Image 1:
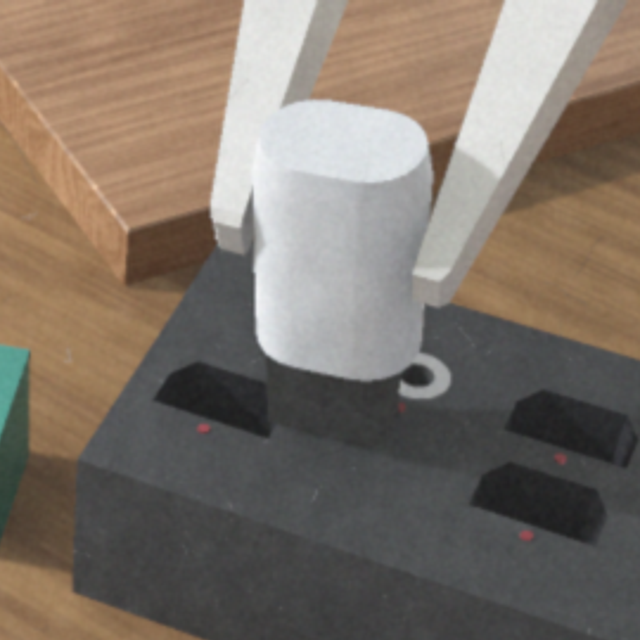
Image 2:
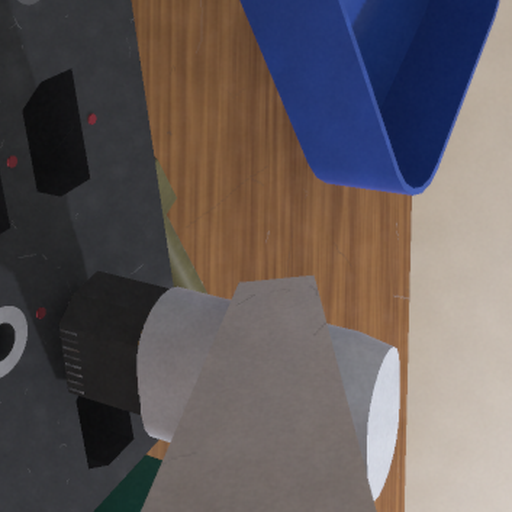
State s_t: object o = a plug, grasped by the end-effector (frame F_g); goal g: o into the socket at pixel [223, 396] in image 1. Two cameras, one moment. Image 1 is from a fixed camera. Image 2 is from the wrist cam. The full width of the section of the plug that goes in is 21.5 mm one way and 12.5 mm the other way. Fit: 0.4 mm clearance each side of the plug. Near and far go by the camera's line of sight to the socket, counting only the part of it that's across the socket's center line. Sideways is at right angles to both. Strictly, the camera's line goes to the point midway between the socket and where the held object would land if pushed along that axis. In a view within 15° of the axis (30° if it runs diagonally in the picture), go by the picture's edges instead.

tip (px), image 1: (337,410)
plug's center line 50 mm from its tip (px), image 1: (341,188)
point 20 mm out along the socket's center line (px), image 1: (233,310)
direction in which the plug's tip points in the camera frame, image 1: [0.11, 0.59, 0.80]
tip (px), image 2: (83,337)
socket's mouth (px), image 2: (105,413)
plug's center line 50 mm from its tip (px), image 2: (330,408)
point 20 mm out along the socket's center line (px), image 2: (187,440)
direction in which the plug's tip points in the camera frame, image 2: [-0.92, -0.10, 0.38]
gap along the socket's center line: 1.7 mm
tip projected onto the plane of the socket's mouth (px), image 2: (76,335)
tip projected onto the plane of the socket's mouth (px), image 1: (335,417)
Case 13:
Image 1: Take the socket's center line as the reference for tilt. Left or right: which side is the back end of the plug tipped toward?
Left
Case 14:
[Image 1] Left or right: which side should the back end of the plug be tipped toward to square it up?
Right
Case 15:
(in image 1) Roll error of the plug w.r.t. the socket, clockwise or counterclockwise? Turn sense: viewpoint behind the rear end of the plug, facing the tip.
counterclockwise
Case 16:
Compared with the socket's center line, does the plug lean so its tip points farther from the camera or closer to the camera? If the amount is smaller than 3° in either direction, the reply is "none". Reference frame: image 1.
farther
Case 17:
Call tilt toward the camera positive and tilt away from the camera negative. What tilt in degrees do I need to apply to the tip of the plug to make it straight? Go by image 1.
+4°
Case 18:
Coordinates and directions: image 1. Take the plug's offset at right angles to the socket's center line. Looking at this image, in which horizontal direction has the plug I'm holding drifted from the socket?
To the right.
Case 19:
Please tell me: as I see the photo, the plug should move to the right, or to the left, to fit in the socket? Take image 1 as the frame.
To the left
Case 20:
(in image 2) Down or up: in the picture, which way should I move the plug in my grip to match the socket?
down
